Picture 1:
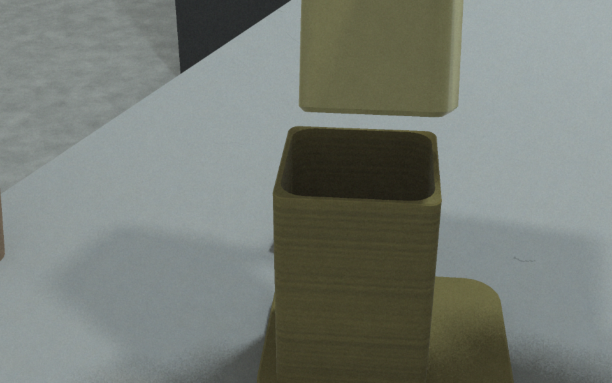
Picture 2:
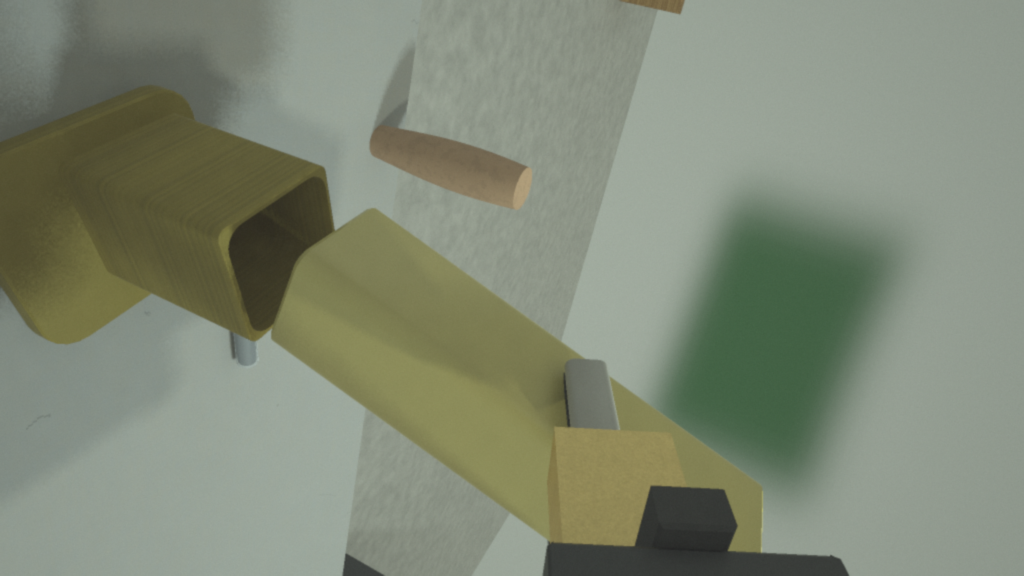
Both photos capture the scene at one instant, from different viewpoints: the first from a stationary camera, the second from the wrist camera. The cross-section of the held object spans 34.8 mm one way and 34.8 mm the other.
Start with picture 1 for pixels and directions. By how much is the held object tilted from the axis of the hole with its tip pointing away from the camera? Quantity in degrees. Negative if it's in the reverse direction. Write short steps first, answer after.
If it were straight, the held object would be seen about 66° from end-on
It's seen about 87° from end-on
Its tail end leans 87 - 66 = 21° farther from the camera, so its tip points closer to the camera
Answer: -21

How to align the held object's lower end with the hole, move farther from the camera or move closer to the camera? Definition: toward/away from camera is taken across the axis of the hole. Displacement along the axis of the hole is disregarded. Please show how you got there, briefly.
Picture 1: tip at (381, 110), hole at (359, 161)
Picture 2: tip at (321, 270), hole at (289, 254)
Let g be the gap along the axis, d the offset away from picture 1's camera, and s the offset to the right in picture 1
s ≈ 5.0 mm
In picture 1 it looks 12.6 mm out along the axis: 0.89 g + 0.46 d - 0.01 s = 12.6
In picture 2 it looks 0.7 mm across the axis (down is positive): 0.64 d + 0.77 s = 0.7
Solving: g = 16.8 mm, d = -4.9 mm
Answer: Farther

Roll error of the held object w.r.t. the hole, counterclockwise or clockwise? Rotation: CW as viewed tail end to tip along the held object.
Clockwise

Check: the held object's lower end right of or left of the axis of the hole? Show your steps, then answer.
Tip at (381, 110), hole at (359, 161)
Gap along the axis ≈ 16.8 mm
Pushed straight in, it lands at (378, 171)
Its miss has a component of 19.6 px right
Scale that way ≈ 3.92 px/mm
Offset = 19.6 / 3.92 = 5.0 mm
Answer: Right
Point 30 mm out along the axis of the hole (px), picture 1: (363, 51)
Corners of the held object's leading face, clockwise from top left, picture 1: (300, 111), (331, 105), (454, 110), (441, 117)
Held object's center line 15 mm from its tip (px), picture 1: (383, 48)
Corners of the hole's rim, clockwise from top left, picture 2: (222, 236), (322, 169), (338, 267), (255, 339)
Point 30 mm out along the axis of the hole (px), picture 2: (374, 289)
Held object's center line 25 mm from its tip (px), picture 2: (395, 323)
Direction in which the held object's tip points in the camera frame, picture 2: [-0.81, -0.58, 0.01]
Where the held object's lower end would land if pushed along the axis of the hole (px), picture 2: (273, 250)

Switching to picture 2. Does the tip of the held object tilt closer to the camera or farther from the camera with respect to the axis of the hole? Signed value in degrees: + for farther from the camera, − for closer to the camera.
-17

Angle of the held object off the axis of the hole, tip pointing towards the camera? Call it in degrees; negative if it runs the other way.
17
